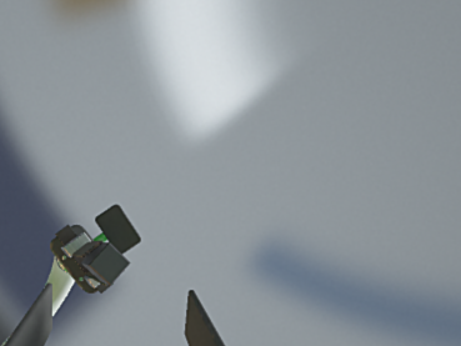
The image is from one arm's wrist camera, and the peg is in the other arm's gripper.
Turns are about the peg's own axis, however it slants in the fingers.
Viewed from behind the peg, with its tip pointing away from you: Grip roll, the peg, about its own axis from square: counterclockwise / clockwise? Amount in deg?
Clockwise, 10°
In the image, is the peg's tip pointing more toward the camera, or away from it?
Toward
